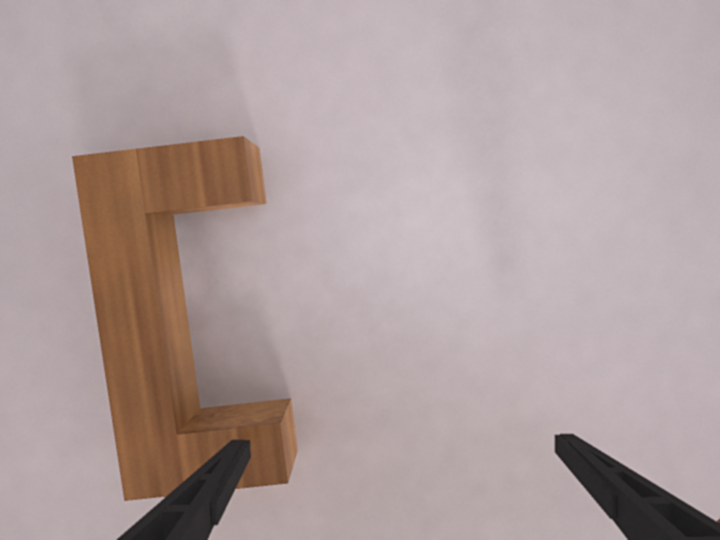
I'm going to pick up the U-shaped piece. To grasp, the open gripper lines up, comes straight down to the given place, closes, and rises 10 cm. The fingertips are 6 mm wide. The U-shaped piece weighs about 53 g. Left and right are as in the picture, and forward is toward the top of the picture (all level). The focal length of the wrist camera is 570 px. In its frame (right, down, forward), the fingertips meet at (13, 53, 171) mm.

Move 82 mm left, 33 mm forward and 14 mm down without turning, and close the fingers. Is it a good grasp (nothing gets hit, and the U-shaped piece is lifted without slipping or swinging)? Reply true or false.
true

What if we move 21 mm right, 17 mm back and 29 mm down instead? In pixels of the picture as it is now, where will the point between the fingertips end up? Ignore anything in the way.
(456, 462)

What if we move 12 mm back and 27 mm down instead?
(396, 448)

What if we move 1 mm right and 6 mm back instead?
(405, 465)
